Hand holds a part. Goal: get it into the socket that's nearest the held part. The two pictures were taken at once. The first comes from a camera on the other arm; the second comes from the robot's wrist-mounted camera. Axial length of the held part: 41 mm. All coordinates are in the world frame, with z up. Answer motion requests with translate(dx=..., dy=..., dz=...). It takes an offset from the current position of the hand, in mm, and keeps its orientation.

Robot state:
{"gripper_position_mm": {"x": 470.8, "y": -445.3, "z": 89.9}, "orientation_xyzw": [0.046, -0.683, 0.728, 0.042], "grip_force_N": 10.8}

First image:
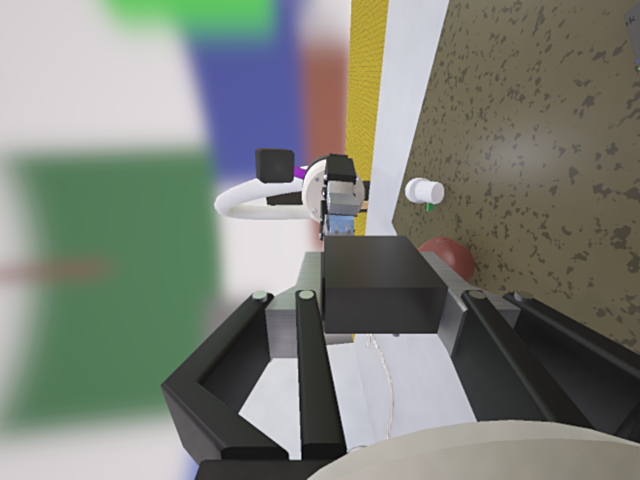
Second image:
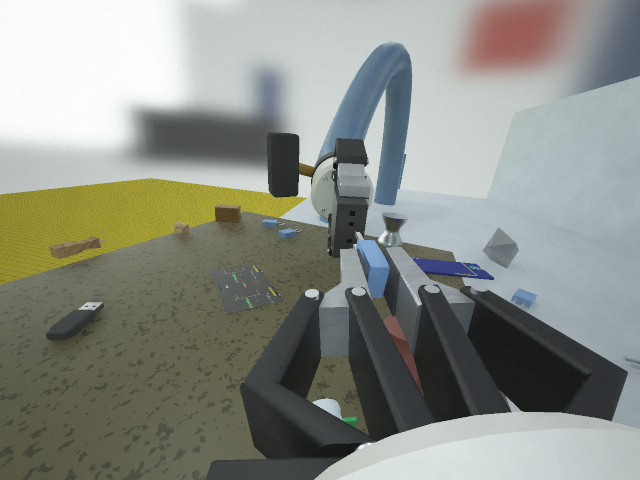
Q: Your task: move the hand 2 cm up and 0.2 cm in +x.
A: translate(dx=2.0, dy=0.0, dz=20.0)
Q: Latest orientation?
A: [0.046, -0.683, 0.728, 0.042]
